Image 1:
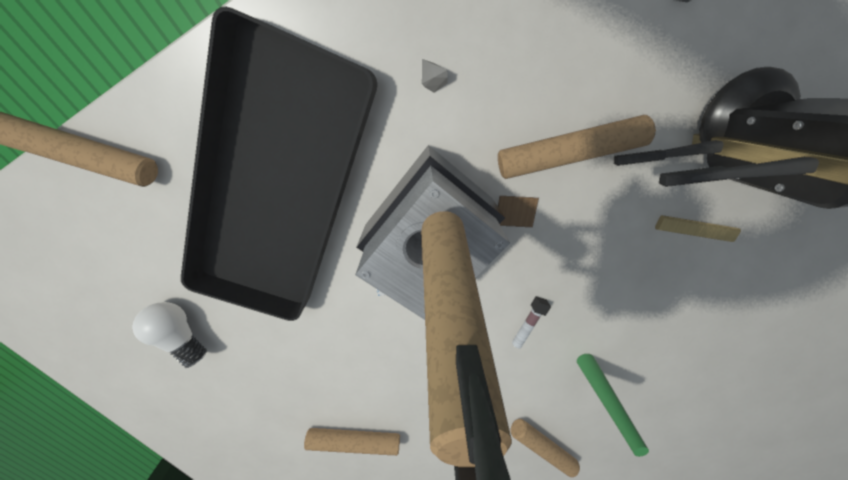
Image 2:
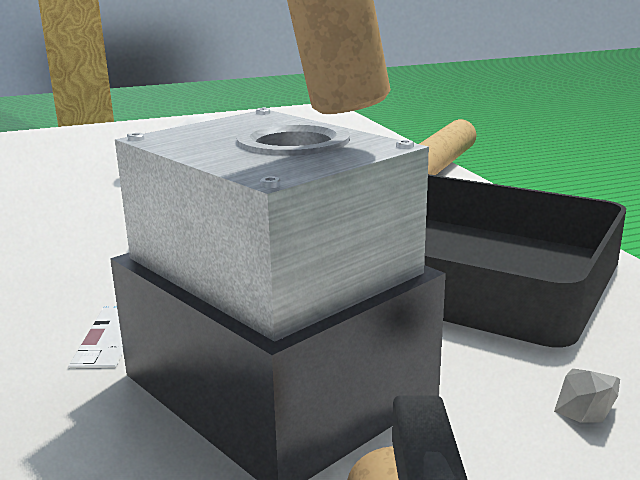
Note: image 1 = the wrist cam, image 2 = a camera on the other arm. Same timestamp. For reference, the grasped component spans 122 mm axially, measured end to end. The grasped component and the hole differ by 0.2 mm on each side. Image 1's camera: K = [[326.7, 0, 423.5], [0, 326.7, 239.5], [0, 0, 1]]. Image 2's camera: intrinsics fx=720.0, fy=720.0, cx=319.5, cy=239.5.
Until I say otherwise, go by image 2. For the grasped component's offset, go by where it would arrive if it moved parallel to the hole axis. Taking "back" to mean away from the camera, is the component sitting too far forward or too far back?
too far forward
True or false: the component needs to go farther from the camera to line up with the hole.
True
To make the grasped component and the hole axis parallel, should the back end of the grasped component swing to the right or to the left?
Right
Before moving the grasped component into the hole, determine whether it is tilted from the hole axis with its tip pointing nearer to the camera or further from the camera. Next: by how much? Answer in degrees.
Nearer, 1 degree
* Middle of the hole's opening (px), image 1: (424, 249)
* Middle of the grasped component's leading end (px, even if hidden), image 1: (442, 227)
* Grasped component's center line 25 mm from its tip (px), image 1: (445, 253)
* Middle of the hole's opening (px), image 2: (293, 134)
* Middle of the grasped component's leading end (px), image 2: (352, 104)
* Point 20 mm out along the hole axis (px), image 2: (291, 75)
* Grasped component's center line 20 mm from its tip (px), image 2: (338, 40)
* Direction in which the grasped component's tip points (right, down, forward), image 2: [0.22, 0.91, 0.36]
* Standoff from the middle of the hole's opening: 12.9 mm
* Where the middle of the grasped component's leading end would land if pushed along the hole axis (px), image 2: (352, 143)
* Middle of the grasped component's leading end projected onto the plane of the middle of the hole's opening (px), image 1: (441, 219)
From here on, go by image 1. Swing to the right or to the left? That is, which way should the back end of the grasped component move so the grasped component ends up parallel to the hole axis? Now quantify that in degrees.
0 degrees
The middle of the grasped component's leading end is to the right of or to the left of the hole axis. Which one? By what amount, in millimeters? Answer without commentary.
Right, 12.4 mm
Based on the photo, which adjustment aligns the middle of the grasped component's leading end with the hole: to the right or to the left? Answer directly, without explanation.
Left
